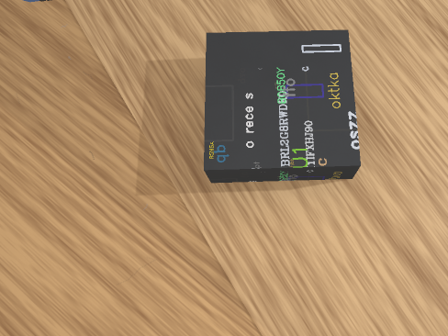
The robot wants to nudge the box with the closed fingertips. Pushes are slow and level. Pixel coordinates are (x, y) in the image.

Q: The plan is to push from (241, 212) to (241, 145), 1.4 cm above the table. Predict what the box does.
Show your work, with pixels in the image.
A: In the image, it goes mostly up.
The center of mass is at (279, 106).
The push's line passes left of the center of mass.
Pushing up, left of the center of mass, turns it clockwise.
Answer: It slides, and turns clockwise by about 10° (seen from above).
